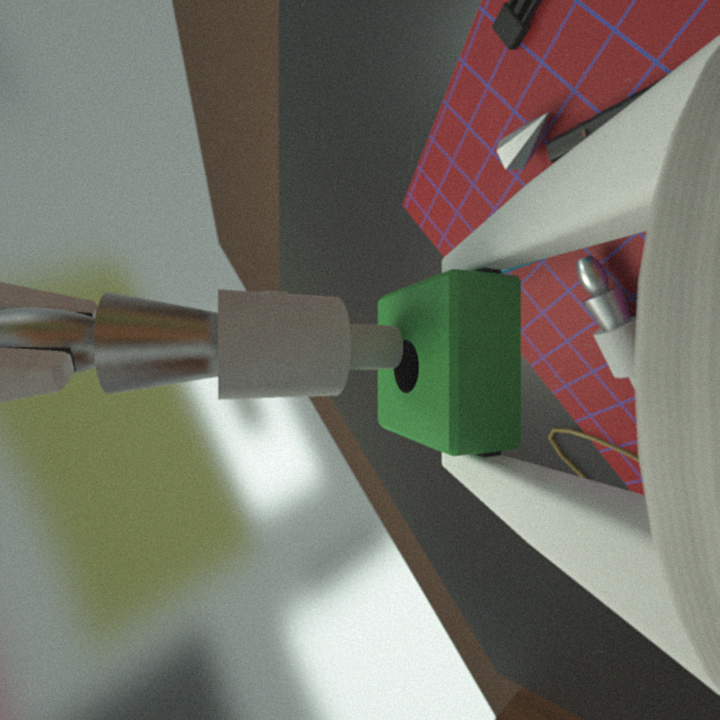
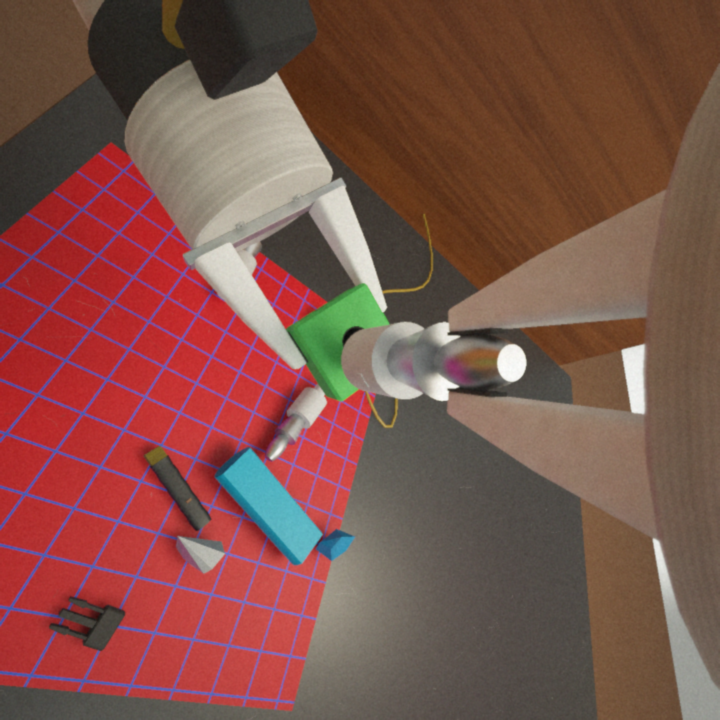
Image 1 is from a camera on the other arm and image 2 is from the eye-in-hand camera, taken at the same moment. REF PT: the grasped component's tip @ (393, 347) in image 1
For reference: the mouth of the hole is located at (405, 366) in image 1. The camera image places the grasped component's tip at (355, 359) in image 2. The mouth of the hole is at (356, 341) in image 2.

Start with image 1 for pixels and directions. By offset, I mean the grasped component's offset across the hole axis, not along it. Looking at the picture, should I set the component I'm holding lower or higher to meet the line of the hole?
lower
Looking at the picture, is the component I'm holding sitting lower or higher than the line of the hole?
higher
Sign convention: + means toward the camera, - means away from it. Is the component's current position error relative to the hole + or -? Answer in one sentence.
The error is -.
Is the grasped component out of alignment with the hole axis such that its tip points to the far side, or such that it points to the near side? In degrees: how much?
0°
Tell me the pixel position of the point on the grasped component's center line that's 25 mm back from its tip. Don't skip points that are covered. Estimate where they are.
(320, 346)
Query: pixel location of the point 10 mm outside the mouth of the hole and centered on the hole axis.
(376, 366)
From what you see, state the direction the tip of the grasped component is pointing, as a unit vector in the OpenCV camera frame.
[0.93, 0.00, 0.36]
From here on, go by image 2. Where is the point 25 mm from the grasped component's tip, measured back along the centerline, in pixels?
(375, 360)
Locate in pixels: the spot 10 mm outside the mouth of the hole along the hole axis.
(364, 340)
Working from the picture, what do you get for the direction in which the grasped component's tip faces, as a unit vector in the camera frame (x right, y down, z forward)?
[-0.39, -0.01, 0.92]
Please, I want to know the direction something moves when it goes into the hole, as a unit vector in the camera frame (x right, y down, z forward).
[-0.39, -0.01, 0.92]
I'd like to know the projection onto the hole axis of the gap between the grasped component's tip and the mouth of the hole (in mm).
0
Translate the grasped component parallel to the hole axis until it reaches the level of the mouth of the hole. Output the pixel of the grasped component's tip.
(354, 359)
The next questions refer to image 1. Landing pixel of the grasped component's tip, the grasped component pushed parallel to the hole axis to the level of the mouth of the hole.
(394, 347)
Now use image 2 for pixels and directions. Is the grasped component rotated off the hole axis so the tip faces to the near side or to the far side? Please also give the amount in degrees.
0°
